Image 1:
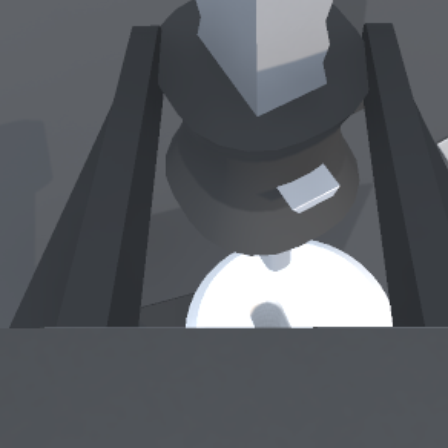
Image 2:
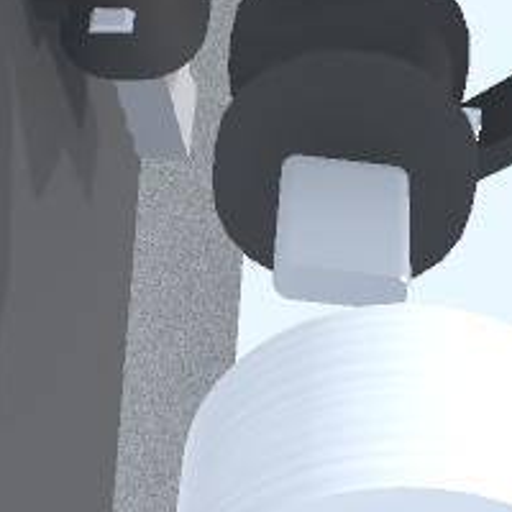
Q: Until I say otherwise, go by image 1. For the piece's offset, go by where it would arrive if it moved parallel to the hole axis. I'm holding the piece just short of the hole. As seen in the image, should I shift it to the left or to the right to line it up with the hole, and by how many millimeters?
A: To the right, 2 mm
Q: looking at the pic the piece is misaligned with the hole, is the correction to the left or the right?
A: to the right
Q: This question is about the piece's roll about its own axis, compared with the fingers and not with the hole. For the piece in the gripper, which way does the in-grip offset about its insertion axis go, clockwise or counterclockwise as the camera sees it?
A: counterclockwise
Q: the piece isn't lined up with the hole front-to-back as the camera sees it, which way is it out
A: back, away from the camera
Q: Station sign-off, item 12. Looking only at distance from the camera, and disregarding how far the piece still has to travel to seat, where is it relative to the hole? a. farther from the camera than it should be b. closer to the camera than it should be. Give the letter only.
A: a
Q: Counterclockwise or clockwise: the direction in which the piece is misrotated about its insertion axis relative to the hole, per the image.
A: counterclockwise
